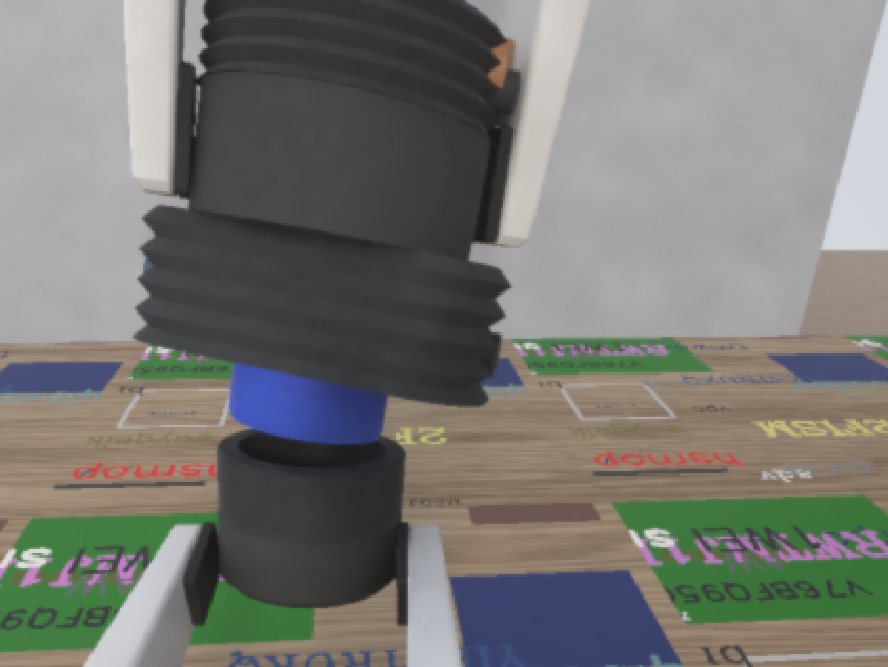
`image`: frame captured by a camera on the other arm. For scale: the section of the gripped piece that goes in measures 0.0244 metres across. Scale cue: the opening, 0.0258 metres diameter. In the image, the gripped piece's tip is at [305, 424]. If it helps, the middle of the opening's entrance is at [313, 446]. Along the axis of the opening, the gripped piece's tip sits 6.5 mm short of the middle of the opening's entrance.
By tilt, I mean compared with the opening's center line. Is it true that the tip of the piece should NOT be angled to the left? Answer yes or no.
yes
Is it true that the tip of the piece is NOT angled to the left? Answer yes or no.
no
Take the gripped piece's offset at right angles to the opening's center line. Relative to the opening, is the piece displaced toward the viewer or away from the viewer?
Toward the viewer
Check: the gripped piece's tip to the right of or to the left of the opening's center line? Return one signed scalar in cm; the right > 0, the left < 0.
-0.12
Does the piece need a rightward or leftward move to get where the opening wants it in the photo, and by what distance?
Rightward, 1.2 mm
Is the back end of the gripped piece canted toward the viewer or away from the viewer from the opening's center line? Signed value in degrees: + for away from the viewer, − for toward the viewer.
2
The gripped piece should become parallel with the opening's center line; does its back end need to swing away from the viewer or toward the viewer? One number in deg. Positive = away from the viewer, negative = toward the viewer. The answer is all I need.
-2
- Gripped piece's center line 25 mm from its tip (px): [328, 263]
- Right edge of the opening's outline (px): [386, 448]
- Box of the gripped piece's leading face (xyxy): [231, 407, 377, 444]
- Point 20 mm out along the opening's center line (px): [315, 330]
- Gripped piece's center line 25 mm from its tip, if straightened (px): [309, 260]
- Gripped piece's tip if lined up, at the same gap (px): [313, 410]
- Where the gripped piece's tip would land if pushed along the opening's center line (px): [305, 463]
